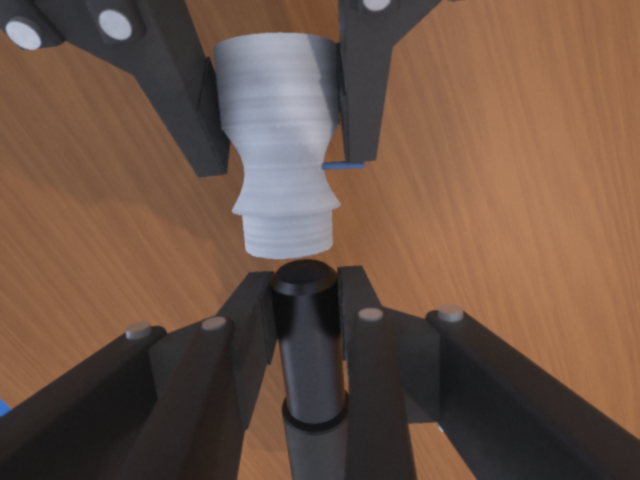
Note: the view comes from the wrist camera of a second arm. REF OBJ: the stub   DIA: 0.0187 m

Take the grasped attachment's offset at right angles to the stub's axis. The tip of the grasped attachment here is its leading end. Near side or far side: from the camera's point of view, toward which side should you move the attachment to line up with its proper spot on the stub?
Near side
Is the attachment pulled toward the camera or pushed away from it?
pushed
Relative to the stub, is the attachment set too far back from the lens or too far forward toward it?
Too far back from the lens, 1.9 mm.
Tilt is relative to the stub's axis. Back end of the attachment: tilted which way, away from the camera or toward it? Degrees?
Away from the camera, 9°
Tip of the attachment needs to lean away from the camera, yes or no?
Yes
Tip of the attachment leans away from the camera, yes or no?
No
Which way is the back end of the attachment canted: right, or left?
It's canted right.
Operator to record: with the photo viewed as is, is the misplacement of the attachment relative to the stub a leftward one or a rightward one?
Leftward
